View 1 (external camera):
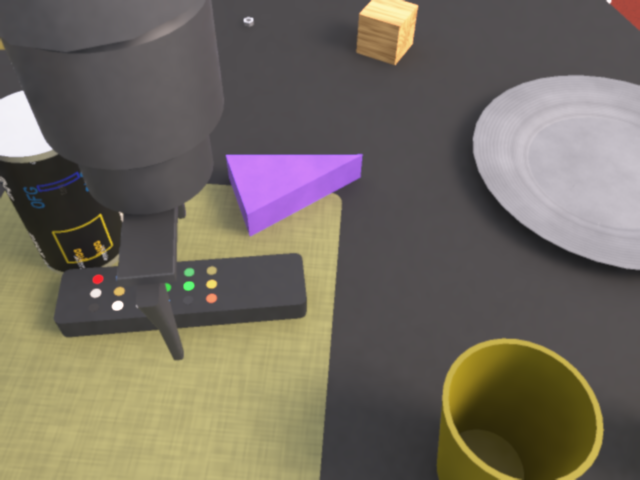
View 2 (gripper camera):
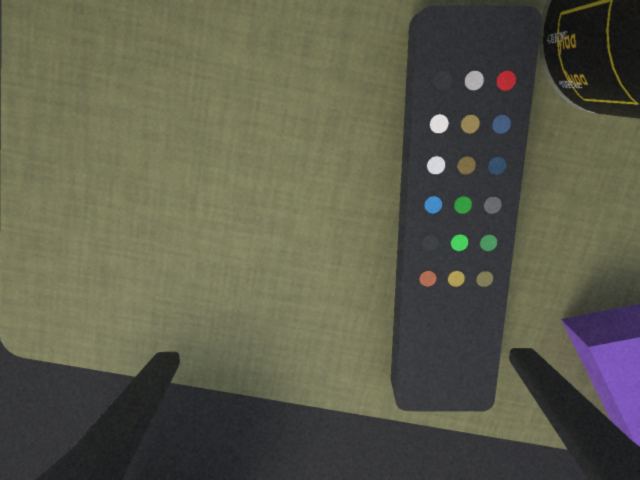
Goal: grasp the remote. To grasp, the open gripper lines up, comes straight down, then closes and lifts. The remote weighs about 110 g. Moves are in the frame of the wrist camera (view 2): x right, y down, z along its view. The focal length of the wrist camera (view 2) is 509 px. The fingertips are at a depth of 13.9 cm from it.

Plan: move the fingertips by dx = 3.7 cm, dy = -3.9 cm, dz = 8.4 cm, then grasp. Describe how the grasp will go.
It's held firmly, and lifts cleanly.

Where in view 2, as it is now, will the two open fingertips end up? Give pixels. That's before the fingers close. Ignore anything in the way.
[315, 226] and [522, 223]

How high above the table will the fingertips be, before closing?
0.5 cm

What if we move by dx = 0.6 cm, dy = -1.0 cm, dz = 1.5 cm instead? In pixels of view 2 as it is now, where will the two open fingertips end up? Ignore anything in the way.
[214, 315] and [512, 311]
